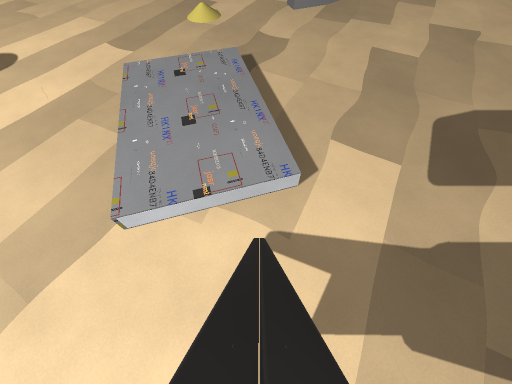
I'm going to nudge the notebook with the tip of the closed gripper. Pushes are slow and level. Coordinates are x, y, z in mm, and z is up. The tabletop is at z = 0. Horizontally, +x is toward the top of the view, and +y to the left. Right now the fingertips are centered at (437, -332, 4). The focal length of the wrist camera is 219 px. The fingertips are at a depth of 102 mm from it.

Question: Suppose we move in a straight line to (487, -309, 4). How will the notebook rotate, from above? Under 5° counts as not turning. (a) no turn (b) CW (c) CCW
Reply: a
